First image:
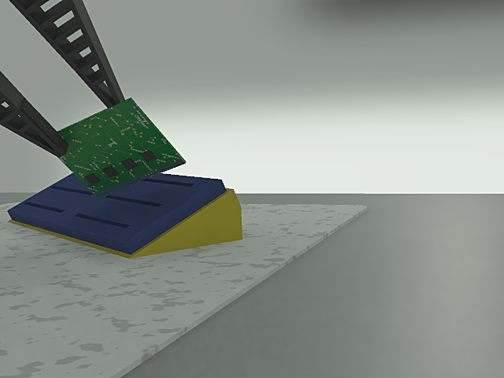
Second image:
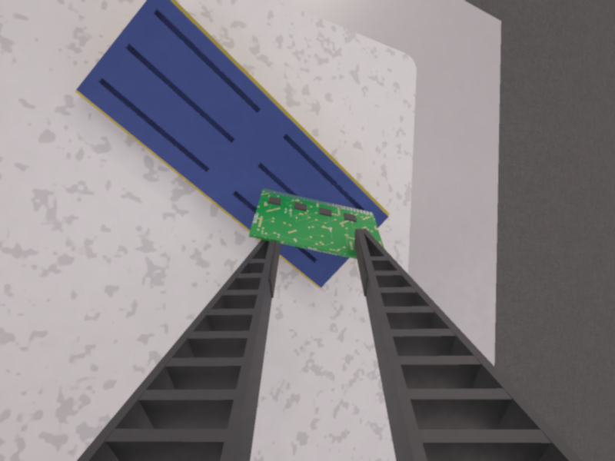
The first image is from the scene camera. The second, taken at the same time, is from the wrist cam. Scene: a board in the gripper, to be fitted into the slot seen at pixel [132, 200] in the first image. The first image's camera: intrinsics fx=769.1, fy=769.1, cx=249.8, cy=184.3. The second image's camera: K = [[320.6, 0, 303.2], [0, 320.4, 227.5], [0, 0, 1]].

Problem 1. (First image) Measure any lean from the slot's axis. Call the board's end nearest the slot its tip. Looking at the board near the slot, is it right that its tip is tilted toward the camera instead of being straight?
No
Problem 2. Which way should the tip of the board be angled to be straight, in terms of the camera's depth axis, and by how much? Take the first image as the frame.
Toward the camera, 11°
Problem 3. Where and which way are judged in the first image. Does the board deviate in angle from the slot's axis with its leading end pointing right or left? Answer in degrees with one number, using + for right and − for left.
16
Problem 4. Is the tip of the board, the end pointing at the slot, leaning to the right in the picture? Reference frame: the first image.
Yes
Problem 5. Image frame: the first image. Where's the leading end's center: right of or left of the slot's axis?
right
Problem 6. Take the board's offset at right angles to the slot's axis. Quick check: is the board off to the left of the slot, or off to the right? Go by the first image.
It's off to the right.
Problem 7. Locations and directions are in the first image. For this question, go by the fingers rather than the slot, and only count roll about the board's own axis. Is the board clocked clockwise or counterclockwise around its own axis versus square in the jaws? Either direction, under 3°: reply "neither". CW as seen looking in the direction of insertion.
clockwise
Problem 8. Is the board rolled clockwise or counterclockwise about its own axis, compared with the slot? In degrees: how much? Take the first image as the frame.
31° counterclockwise
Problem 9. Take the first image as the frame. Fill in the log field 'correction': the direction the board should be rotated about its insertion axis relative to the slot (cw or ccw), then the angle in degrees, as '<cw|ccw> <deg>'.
cw 31
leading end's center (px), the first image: (140, 180)
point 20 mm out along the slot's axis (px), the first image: (117, 169)
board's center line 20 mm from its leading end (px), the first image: (117, 155)
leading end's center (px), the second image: (318, 201)
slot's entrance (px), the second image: (301, 202)
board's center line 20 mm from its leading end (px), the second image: (319, 219)
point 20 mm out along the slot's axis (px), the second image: (306, 209)
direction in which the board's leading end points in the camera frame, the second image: [0.02, -0.53, 0.85]
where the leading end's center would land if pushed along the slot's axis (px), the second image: (315, 198)
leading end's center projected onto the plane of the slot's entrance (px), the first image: (146, 194)
